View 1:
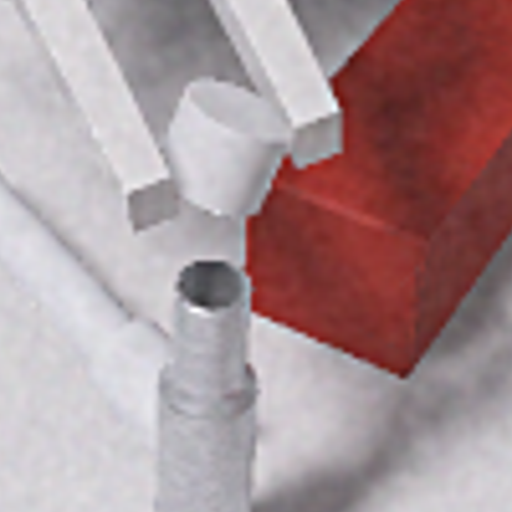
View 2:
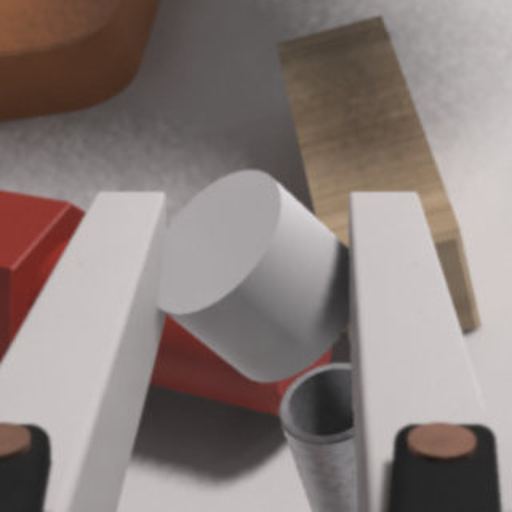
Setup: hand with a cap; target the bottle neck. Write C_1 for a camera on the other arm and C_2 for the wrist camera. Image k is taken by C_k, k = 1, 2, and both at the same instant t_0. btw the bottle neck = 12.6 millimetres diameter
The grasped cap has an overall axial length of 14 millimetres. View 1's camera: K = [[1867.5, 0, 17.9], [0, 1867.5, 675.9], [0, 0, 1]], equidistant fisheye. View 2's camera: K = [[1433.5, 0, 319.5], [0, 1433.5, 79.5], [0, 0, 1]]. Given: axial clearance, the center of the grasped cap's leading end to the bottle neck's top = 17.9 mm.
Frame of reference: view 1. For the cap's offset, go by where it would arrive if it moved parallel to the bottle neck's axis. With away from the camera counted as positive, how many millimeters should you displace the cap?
-3.3 mm
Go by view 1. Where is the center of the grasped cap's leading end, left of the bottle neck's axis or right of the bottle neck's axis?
left
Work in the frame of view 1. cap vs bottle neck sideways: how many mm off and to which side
1.5 mm, left
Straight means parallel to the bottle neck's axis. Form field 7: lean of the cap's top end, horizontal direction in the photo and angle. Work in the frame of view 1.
Right, 20°
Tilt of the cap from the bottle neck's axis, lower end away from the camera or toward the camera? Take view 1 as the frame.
toward
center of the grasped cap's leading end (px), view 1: [206, 186]
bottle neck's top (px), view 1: [212, 285]
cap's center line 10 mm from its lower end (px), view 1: [231, 131]
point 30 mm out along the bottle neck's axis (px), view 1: [218, 139]
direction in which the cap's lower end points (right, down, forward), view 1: [-0.32, 0.69, 0.65]
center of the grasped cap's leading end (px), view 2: [296, 311]
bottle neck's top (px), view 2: [331, 401]
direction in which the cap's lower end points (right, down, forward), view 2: [0.60, 0.61, 0.52]
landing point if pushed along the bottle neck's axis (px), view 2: [332, 425]
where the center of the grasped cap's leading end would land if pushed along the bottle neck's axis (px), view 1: [203, 271]
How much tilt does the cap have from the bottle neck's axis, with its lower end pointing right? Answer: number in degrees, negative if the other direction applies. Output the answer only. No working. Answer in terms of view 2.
25
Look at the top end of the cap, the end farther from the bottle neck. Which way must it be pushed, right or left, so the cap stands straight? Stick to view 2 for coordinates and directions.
Right
